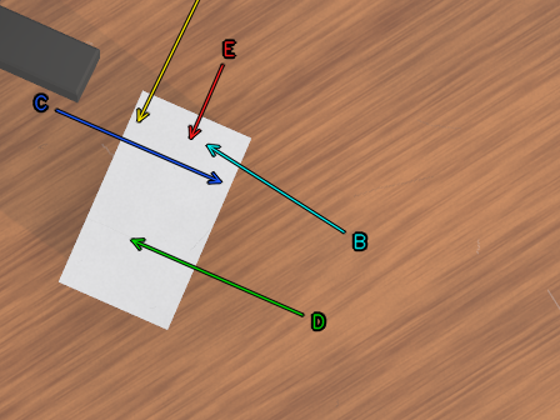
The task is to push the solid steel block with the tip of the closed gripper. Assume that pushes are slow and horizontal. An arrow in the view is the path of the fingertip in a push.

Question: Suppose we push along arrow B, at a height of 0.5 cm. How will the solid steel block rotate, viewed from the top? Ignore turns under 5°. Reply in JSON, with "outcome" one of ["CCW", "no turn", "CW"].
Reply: {"outcome": "CCW"}
